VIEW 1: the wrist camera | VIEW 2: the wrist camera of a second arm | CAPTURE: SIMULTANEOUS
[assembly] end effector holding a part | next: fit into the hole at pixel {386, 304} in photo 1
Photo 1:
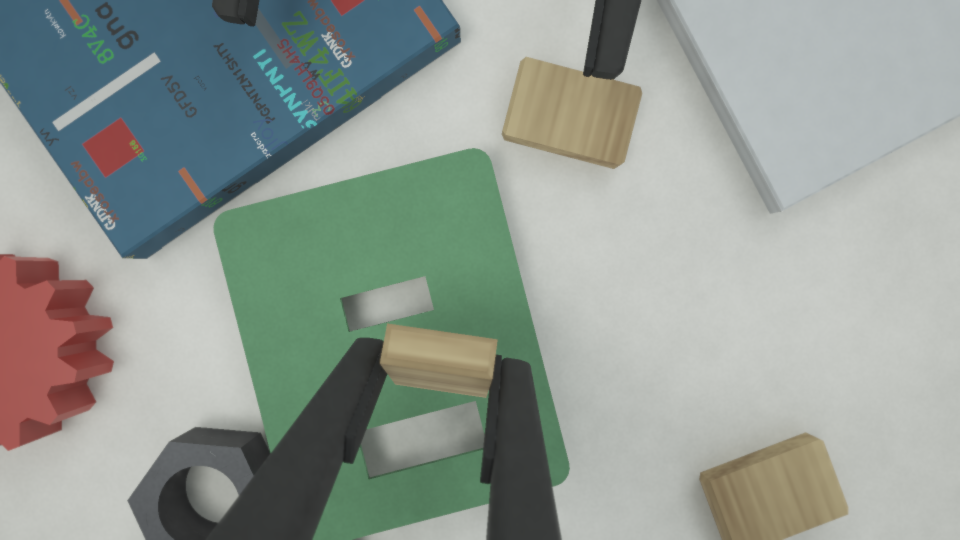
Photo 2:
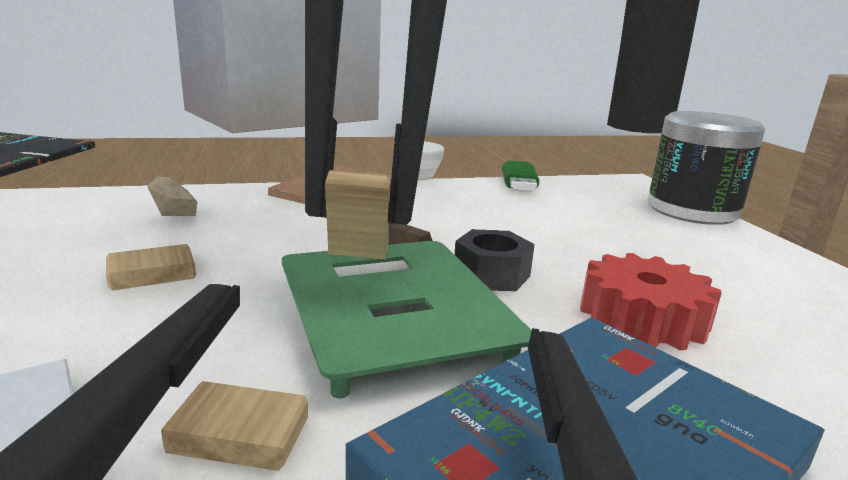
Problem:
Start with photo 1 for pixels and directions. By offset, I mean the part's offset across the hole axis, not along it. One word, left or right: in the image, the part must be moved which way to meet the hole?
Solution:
left
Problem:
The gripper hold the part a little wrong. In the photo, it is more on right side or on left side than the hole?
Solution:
Right side
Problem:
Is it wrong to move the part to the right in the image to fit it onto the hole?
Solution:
Yes
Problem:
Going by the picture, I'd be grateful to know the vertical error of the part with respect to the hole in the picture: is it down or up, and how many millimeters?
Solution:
Down, 13.3 mm
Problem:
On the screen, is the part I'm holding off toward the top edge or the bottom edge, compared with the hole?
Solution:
bottom
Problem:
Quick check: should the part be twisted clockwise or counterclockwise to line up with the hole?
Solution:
counterclockwise
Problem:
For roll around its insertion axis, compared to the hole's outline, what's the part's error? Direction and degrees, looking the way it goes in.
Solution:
Clockwise 22.8°
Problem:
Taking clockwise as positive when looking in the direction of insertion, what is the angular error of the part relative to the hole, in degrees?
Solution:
22.8°
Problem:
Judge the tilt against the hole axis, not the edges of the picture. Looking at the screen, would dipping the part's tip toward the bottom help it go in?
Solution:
No
